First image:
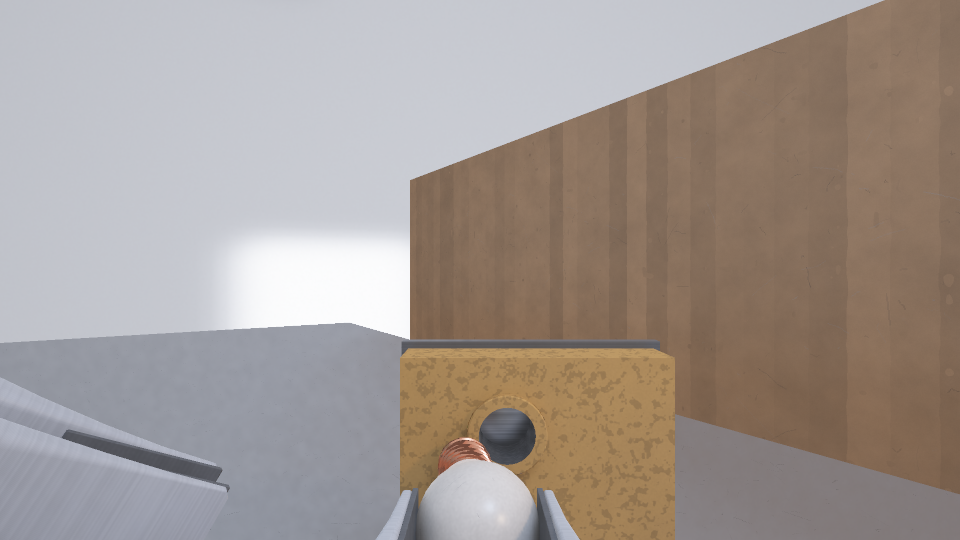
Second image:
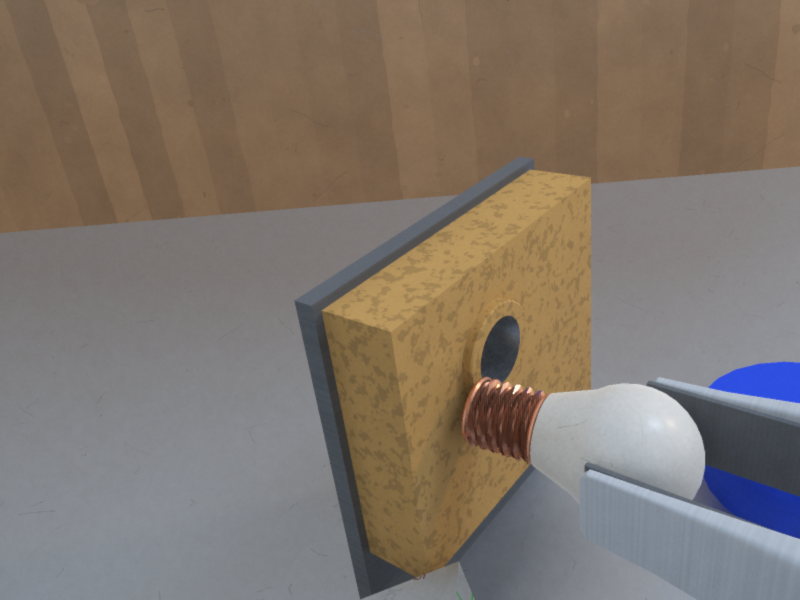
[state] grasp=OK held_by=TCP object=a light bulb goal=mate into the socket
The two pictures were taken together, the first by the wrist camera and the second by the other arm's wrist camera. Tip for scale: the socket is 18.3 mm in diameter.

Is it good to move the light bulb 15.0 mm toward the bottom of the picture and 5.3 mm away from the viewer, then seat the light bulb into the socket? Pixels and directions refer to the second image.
Not yet. That move goes the wrong way. Swing the light bulb's back end 3 degrees toward the bottom of the picture and 7 degrees toward the viewer, pivoting on its leading end. Move the light bulb 15.0 mm toward the top of the picture and 5.3 mm away from the viewer. Then push it straight in.
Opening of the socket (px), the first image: (507, 436)
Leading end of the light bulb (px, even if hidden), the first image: (463, 462)
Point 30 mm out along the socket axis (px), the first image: (514, 476)
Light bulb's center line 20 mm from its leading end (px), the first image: (470, 493)
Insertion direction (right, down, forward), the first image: [0.00, 0.00, 1.00]
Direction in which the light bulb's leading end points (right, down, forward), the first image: [-0.12, -0.04, 0.99]
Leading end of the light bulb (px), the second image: (476, 409)
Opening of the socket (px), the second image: (501, 352)
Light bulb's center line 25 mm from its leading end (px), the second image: (579, 440)
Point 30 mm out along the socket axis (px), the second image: (618, 386)
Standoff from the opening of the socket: 1.1 mm
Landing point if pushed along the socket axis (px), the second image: (472, 408)
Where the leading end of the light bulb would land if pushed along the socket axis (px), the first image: (464, 460)
